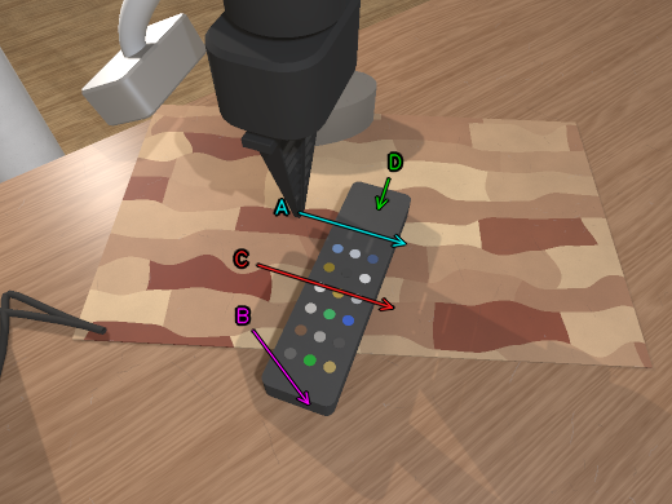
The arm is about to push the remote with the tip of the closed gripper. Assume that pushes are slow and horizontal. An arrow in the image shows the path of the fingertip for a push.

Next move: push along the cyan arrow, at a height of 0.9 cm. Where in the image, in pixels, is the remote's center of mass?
(344, 285)

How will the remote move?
It slides, and turns clockwise by about 30° (seen from above).
